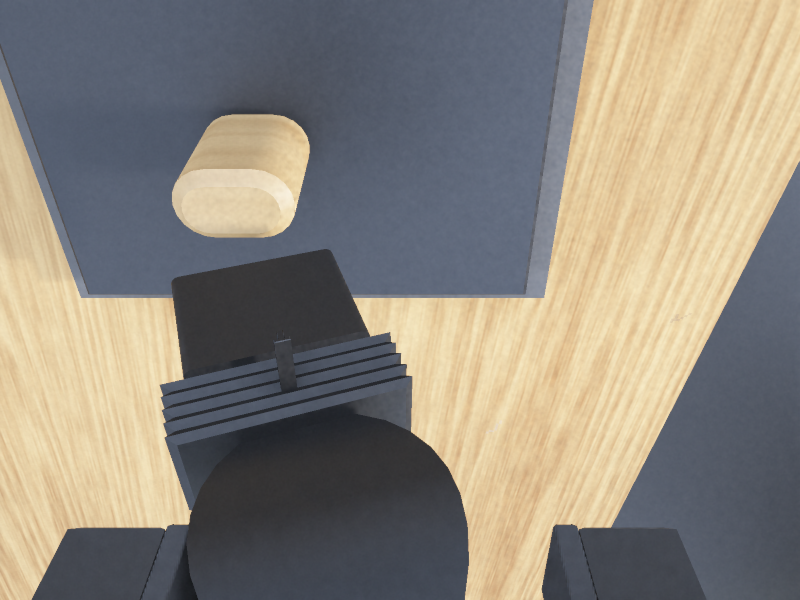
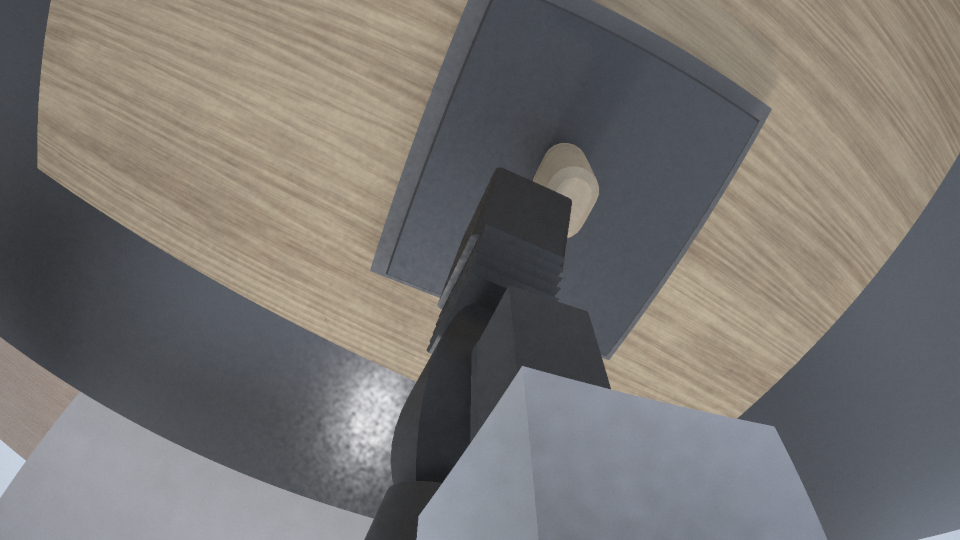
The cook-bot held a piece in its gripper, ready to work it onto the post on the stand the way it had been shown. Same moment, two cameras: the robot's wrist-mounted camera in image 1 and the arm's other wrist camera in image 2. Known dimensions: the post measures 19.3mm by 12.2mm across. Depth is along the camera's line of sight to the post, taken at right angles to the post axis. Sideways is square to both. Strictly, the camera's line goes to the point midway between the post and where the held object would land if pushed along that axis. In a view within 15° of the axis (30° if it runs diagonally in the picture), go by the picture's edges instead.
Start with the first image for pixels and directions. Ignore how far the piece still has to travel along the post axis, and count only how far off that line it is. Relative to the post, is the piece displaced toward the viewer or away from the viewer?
Away from the viewer
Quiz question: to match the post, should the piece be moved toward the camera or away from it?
Toward it
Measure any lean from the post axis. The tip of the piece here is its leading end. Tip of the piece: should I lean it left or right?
Right.
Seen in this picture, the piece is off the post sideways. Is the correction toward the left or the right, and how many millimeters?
Toward the left, 8.6 mm
